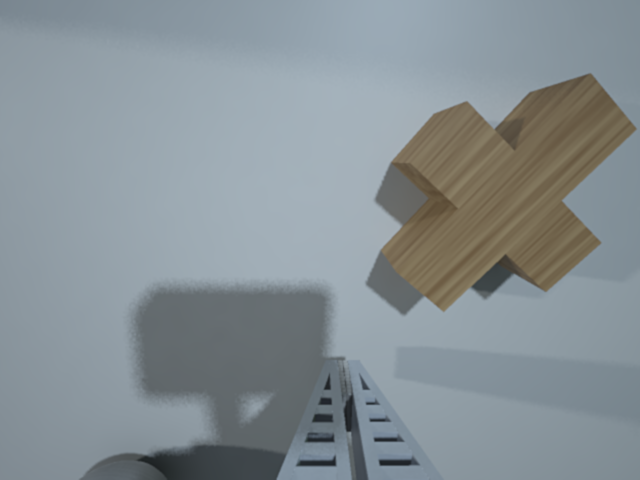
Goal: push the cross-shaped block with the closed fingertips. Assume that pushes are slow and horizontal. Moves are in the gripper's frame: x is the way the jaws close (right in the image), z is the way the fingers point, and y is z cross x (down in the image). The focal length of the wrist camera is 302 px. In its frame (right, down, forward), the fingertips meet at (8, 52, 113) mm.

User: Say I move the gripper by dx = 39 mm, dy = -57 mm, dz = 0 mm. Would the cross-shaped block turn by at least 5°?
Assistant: No

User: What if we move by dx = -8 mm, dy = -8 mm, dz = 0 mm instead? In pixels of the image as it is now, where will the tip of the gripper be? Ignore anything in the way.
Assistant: (321, 359)

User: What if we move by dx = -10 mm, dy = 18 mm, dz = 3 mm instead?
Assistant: (314, 408)
